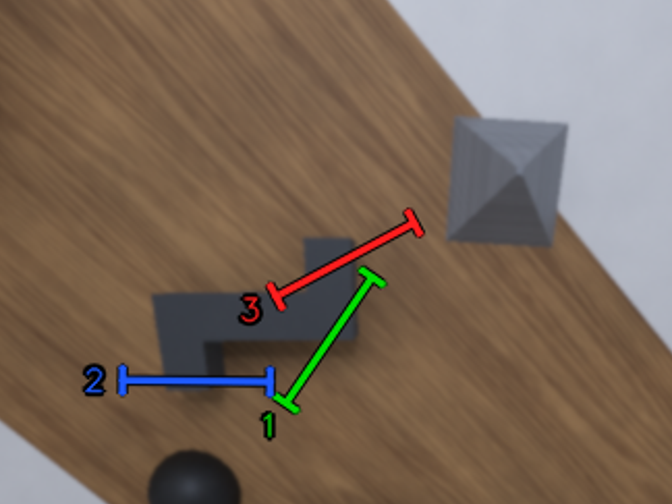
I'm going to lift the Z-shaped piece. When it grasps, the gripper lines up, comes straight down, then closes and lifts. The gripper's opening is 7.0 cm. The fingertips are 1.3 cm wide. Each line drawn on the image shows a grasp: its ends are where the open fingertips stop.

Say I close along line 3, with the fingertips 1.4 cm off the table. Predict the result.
A finger hits the Z-shaped piece on the way in.
